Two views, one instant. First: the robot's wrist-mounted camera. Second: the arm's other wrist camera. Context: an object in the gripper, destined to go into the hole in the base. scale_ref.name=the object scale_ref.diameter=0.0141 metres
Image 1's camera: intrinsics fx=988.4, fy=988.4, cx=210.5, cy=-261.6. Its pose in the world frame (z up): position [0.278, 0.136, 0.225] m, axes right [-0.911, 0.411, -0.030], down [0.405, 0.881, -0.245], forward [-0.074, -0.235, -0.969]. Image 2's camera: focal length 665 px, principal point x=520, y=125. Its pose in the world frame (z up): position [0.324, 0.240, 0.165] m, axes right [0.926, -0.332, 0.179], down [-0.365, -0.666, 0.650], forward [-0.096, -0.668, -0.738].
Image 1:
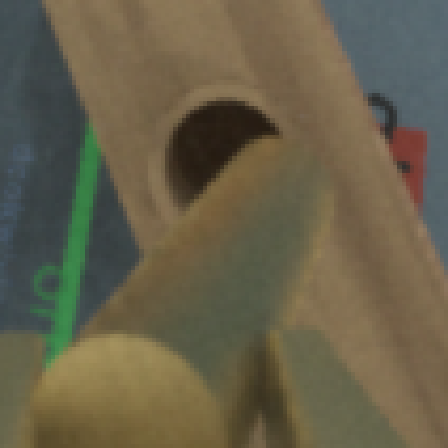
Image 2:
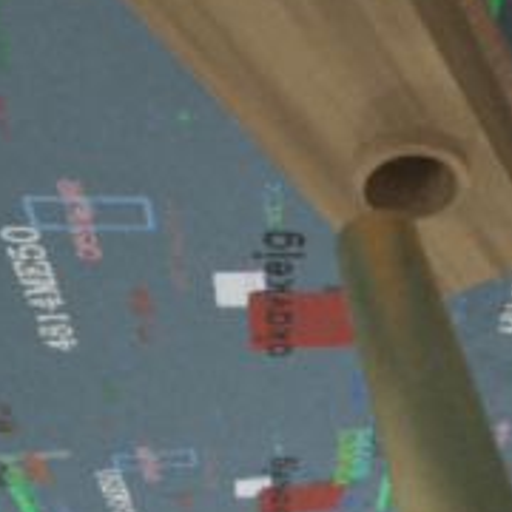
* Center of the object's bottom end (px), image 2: x=376, y=240
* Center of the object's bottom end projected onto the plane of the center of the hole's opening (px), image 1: x=274, y=177
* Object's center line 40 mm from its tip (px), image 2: x=444, y=466
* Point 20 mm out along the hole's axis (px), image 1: x=224, y=195
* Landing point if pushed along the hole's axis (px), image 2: x=375, y=186
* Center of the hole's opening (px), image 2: x=411, y=189
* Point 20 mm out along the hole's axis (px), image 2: x=418, y=277

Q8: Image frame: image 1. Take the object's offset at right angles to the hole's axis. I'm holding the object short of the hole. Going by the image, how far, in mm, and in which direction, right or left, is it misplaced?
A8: 6.6 mm, right

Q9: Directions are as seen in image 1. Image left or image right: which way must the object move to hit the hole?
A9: Image left
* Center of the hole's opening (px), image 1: x=226, y=166
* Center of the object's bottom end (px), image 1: x=277, y=196

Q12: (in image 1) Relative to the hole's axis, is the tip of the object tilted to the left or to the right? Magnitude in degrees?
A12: Right, 11°

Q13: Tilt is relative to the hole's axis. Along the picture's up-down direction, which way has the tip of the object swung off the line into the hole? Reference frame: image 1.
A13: Upward

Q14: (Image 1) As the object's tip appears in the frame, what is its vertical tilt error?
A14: Tip tilted up

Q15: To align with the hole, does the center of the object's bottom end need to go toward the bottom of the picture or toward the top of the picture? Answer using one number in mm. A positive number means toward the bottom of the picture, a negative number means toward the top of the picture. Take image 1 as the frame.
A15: -1.5
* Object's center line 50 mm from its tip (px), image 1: x=174, y=370

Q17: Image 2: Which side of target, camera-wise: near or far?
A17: Near.
